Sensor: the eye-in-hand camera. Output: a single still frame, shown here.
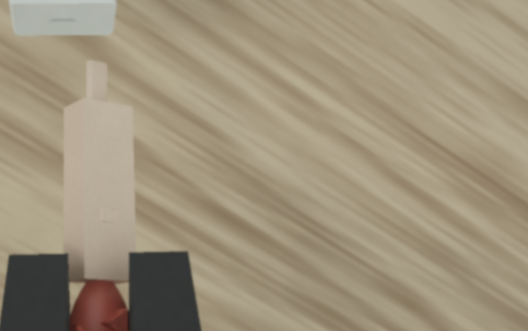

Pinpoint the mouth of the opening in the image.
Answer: (63, 20)
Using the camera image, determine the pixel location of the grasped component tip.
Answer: (97, 62)
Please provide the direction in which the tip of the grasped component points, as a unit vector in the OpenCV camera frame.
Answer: [-0.01, -0.95, 0.32]
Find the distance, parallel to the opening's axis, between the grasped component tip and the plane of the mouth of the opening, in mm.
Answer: 6.2 mm
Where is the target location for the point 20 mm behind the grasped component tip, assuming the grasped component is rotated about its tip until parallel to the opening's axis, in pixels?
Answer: (99, 176)
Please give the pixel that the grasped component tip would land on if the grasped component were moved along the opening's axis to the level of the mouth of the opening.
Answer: (97, 29)
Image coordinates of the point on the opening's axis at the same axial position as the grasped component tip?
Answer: (63, 53)
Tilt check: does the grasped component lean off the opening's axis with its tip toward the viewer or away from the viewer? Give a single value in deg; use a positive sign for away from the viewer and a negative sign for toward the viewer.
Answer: -1
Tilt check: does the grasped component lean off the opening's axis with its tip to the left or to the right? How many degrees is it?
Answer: 0°
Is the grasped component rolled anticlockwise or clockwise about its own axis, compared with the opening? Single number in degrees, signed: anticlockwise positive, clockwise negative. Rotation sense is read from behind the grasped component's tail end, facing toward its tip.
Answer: -30
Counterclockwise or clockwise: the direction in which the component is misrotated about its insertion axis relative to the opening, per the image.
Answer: clockwise
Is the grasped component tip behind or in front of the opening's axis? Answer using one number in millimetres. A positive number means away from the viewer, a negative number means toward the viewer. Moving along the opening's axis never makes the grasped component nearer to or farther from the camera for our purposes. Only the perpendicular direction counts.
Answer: 4.0
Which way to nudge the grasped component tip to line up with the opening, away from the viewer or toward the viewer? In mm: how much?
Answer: 4.0 mm toward
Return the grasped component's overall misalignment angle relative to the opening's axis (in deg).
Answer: 1
